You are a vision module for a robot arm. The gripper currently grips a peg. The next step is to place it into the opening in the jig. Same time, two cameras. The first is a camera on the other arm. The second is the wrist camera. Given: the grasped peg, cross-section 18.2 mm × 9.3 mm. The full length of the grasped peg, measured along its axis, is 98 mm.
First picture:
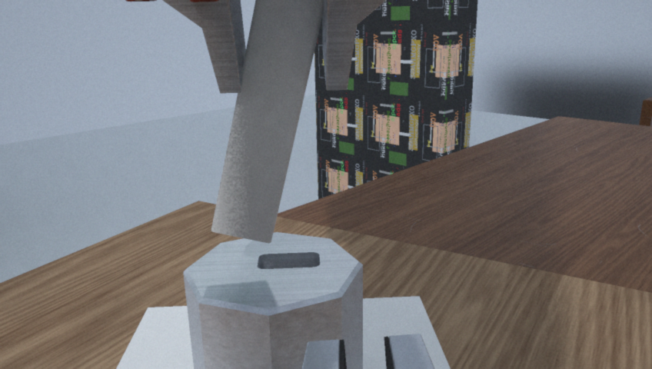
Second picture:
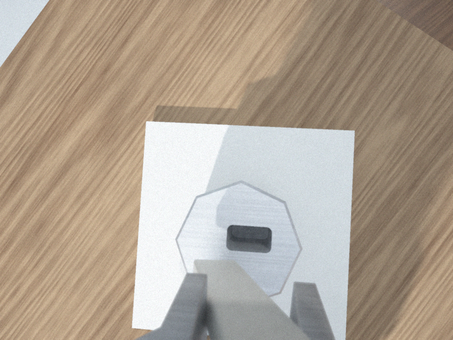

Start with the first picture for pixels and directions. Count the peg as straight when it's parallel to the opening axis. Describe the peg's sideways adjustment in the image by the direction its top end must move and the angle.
Left, 14.7°

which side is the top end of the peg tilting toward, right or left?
right

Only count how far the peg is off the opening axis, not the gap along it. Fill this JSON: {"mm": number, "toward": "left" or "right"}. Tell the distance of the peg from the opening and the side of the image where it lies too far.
{"mm": 14, "toward": "left"}

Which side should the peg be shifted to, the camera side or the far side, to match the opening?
The far side, 11 mm.
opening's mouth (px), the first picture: [288, 260]
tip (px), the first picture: [242, 232]
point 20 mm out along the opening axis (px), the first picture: [286, 204]
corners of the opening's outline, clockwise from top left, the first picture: [259, 254], [319, 251], [320, 267], [256, 269]
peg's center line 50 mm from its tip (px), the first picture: [276, 69]
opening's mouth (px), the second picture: [249, 238]
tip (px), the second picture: [214, 271]
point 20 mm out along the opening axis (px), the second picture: [248, 246]
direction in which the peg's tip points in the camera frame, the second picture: [-0.17, 0.05, 0.98]
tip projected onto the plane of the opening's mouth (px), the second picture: [218, 262]
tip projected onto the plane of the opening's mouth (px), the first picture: [245, 278]

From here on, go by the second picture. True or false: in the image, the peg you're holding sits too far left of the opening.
True

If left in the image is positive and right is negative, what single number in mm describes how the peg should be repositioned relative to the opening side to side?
-14 mm

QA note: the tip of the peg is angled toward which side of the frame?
Left

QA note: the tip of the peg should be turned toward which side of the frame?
Right
